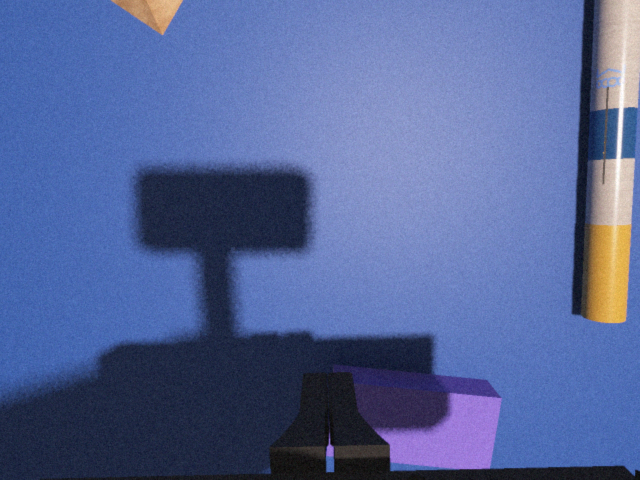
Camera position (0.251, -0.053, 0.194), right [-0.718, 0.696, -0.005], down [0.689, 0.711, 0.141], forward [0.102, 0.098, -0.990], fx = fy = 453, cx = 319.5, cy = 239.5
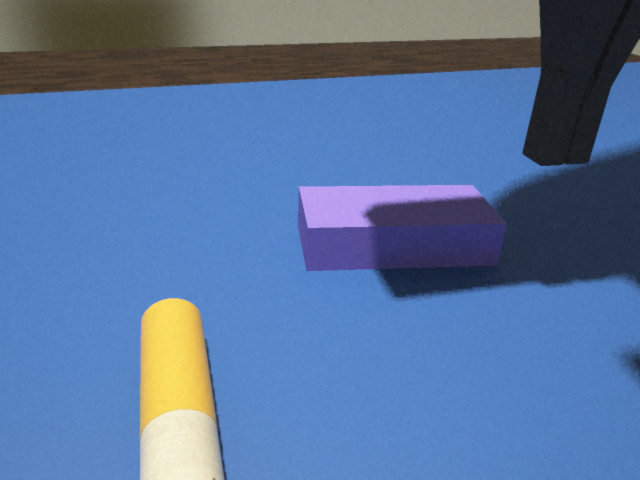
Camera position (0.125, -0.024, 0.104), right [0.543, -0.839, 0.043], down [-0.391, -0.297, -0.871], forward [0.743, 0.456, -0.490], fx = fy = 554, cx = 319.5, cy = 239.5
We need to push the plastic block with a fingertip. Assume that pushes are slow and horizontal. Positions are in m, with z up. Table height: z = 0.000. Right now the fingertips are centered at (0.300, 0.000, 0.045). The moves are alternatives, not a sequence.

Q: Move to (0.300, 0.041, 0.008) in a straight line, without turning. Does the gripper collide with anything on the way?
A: Yes.

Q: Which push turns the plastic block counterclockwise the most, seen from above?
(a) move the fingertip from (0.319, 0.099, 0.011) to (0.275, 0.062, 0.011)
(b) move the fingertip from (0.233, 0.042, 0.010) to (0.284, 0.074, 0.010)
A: (a)

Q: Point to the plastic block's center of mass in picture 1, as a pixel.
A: (409, 416)

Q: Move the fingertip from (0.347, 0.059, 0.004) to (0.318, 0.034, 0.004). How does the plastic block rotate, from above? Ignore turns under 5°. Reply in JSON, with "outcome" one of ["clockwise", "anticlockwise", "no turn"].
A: {"outcome": "clockwise"}

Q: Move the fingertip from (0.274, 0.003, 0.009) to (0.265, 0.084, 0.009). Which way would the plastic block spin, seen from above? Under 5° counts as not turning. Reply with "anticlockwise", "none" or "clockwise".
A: clockwise

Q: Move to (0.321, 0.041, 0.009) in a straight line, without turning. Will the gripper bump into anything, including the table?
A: Yes.
